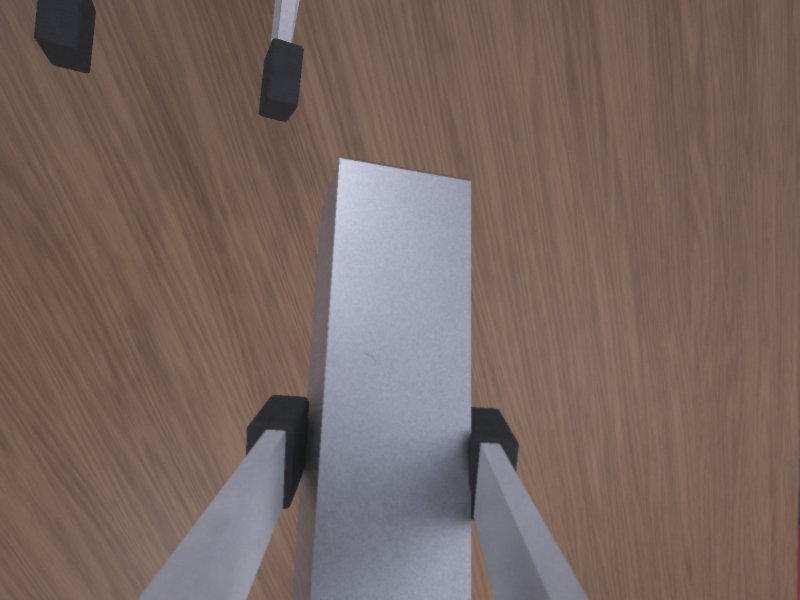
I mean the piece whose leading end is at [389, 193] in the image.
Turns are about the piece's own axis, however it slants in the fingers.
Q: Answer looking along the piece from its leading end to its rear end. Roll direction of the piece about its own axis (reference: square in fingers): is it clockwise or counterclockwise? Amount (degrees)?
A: 15° counterclockwise
